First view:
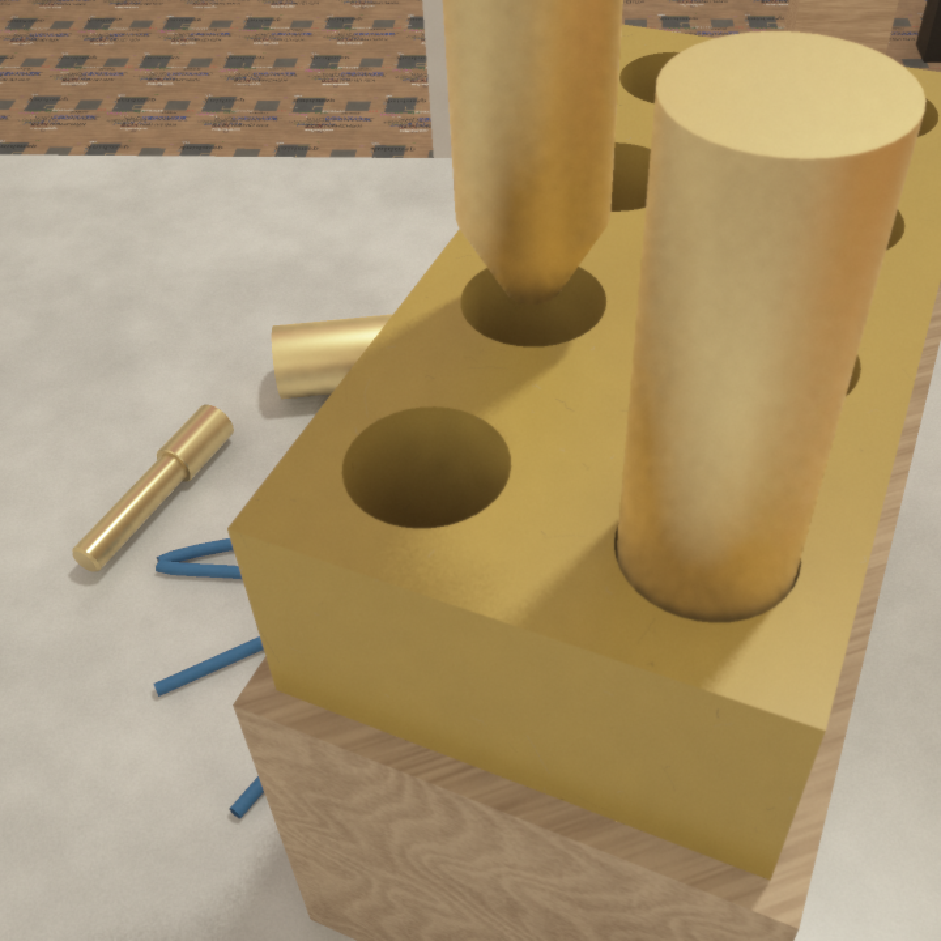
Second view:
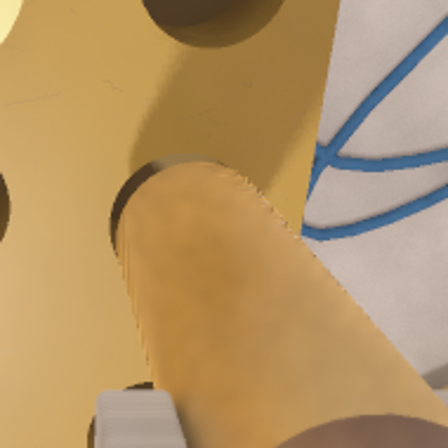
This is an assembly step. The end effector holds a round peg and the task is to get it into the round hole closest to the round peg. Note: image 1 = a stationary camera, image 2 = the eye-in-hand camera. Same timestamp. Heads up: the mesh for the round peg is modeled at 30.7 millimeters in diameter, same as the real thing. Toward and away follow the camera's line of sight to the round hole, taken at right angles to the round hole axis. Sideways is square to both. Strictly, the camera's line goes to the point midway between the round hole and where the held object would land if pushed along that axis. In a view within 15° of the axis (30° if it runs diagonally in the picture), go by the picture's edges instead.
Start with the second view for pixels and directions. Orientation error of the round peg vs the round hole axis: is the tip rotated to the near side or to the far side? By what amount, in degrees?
0.1 degrees to the far side

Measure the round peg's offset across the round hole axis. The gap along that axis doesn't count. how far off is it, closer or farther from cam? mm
closer, 4.0 mm

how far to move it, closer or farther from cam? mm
farther, 4.0 mm
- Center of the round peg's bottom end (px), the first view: (532, 287)
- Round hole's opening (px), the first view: (533, 300)
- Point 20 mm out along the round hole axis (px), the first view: (533, 221)
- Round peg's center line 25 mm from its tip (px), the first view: (532, 182)
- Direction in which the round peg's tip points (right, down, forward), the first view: [0.04, 0.69, 0.72]
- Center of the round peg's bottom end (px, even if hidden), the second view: (181, 214)
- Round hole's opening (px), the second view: (181, 224)
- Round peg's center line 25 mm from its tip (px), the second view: (199, 248)
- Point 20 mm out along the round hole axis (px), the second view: (195, 251)
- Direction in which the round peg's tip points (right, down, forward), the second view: [0.00, -0.36, 0.93]
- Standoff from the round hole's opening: 6.6 mm
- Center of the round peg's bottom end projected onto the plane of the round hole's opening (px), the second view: (177, 207)
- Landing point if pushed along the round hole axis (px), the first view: (532, 312)

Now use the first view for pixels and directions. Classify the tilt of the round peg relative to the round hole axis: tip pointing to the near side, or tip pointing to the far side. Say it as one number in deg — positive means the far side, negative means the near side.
0.1

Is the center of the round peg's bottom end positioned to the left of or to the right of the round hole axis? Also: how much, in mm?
0.1 mm left

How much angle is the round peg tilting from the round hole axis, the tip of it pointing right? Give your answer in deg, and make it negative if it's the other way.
0.0
